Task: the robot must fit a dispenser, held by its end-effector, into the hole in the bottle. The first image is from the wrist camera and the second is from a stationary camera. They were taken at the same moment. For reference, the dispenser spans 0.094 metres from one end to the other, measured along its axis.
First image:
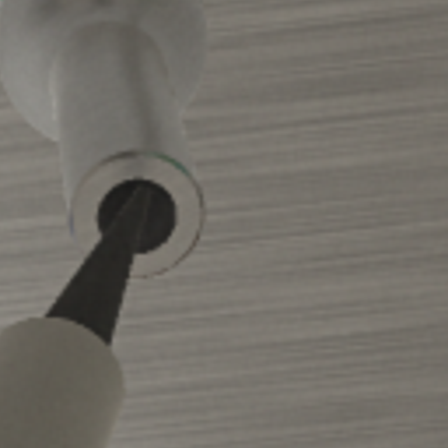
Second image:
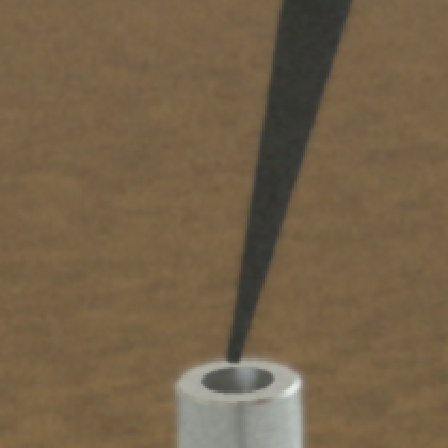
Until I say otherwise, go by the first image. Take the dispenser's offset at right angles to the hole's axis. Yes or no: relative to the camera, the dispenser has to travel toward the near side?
No
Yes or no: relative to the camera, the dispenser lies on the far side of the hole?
No
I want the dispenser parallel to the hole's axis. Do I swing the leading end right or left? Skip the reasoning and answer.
Left
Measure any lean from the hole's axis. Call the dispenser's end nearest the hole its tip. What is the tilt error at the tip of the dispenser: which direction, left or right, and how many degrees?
Right, 14°
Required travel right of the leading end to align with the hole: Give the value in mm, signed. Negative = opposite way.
-1.0
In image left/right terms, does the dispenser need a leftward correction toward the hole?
Yes
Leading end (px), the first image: (143, 191)
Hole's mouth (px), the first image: (136, 216)
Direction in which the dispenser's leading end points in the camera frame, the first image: [0.24, -0.47, 0.85]
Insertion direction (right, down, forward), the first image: [0.00, -0.47, 0.88]
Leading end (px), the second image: (232, 361)
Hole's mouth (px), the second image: (237, 379)
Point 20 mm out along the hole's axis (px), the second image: (229, 178)
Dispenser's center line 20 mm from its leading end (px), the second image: (279, 159)
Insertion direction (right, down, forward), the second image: [0.00, 0.95, 0.31]
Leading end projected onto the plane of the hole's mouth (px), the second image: (234, 393)
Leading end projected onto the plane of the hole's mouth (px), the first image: (140, 178)
